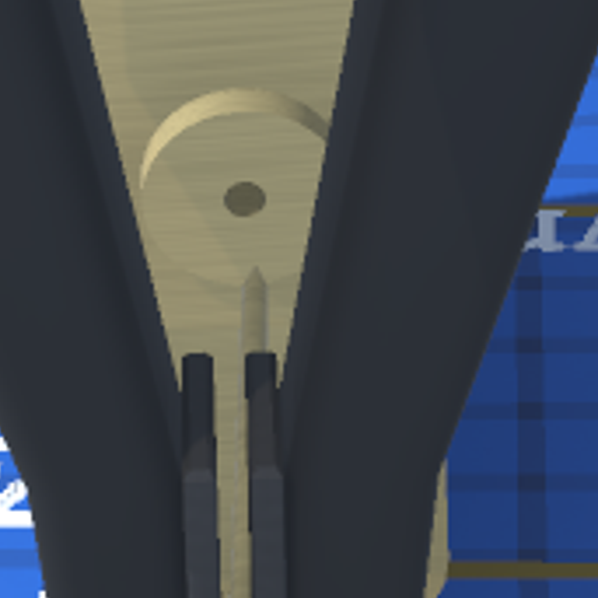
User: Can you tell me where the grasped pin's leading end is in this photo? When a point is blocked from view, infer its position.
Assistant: (255, 266)
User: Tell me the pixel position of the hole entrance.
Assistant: (245, 199)
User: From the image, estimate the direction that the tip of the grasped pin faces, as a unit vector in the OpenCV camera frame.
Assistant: [0.00, -0.50, 0.86]
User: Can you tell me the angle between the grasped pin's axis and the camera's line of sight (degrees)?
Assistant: 34.8°
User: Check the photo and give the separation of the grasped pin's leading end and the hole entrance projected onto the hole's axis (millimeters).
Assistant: 11 mm
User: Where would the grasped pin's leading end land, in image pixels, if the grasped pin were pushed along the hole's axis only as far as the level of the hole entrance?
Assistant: (251, 181)
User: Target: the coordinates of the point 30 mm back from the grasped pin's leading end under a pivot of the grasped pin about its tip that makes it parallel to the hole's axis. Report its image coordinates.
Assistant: (270, 546)
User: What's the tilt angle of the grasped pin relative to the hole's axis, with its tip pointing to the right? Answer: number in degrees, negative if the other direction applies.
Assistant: 2.8
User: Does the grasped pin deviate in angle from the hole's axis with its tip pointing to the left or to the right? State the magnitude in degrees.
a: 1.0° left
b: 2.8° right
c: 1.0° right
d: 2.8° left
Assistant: b
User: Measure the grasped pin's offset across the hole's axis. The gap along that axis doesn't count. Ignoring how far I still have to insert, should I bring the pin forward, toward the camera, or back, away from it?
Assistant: I should bring it back.
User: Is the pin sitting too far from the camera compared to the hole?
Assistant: No
